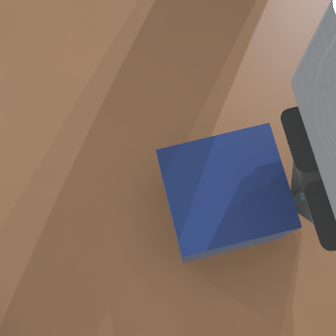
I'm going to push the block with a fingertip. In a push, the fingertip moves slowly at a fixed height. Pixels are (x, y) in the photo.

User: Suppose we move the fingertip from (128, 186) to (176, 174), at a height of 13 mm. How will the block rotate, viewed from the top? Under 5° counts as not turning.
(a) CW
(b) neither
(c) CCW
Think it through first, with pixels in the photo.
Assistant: In the photo, it goes mostly right.
The center of mass is at (222, 198). Projected to the push's height, it's at (220, 203).
The push's line passes above the center of mass.
Pushing right, above the center of mass, turns it clockwise.
Answer: a
